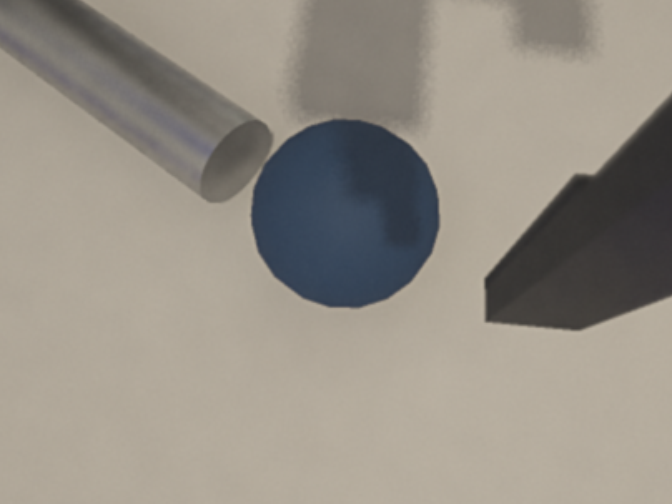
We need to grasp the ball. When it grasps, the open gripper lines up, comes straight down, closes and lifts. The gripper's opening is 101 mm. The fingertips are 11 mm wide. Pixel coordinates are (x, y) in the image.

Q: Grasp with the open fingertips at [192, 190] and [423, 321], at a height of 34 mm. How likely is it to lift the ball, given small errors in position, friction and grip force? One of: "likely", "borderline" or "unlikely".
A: borderline
